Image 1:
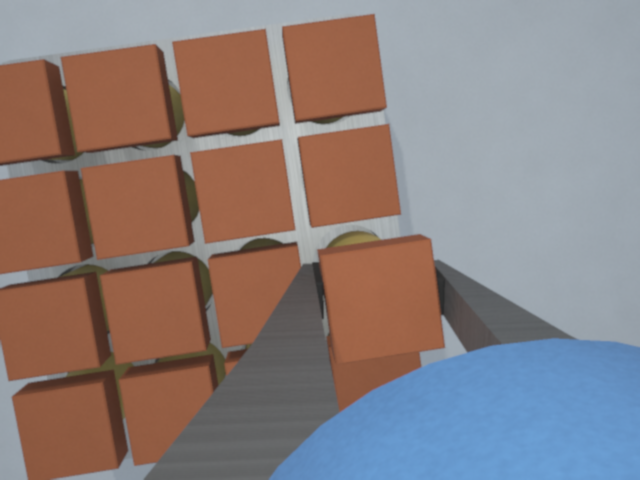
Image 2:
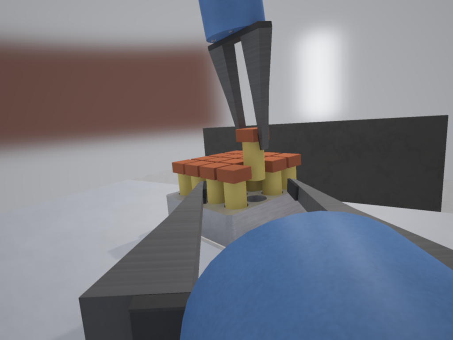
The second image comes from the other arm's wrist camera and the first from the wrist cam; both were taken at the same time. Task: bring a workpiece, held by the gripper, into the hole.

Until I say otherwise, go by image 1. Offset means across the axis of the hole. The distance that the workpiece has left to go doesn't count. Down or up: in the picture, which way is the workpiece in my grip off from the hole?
up
